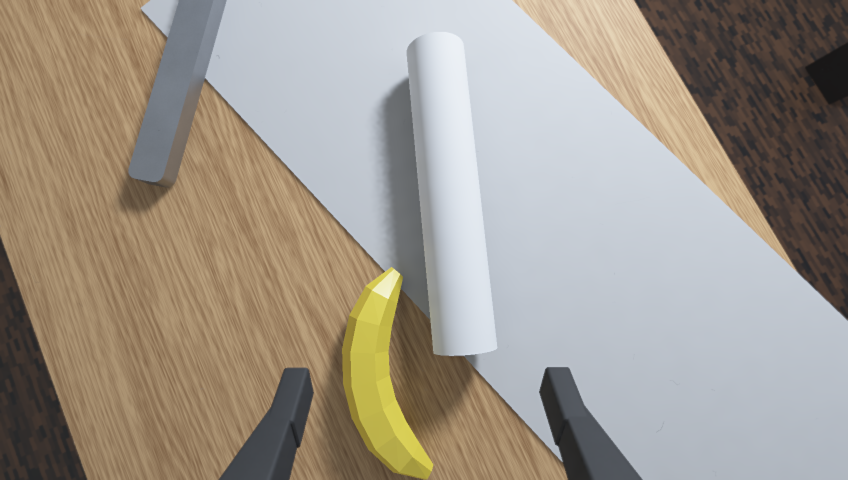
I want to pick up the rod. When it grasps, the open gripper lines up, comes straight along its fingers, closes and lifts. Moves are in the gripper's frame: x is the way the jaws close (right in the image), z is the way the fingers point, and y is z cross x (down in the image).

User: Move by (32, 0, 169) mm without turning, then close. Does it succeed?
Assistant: Yes.

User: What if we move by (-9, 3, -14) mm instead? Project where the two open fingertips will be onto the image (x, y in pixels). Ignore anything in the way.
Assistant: (273, 424) and (521, 423)

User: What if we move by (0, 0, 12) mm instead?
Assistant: (319, 352) and (532, 352)

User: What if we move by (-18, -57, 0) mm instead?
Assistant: (211, 232) and (513, 234)
